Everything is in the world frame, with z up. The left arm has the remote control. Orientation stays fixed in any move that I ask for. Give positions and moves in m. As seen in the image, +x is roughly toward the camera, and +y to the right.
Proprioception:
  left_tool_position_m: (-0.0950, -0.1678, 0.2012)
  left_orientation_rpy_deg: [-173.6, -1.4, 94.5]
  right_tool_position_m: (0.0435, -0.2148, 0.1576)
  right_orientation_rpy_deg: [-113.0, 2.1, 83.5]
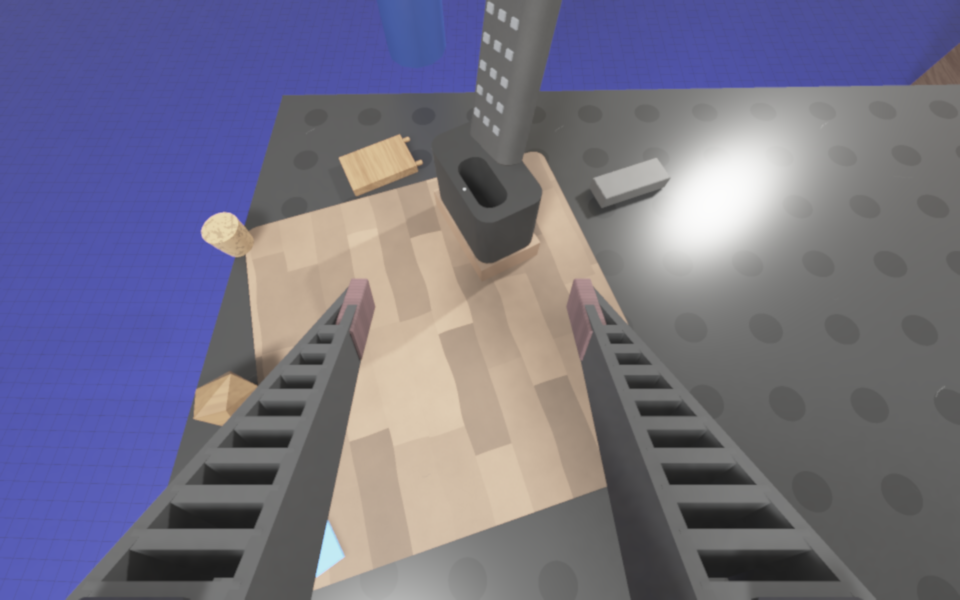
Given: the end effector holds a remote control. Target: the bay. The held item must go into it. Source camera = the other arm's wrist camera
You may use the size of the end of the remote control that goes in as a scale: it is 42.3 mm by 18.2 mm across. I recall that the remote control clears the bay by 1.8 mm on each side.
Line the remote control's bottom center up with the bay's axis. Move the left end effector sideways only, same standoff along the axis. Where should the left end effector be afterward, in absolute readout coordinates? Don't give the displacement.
(-0.0977, -0.1758, 0.2012)

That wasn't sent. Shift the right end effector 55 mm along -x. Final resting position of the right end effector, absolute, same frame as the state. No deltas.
(-0.0115, -0.2148, 0.1576)

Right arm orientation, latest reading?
[-113.0, 2.1, 83.5]
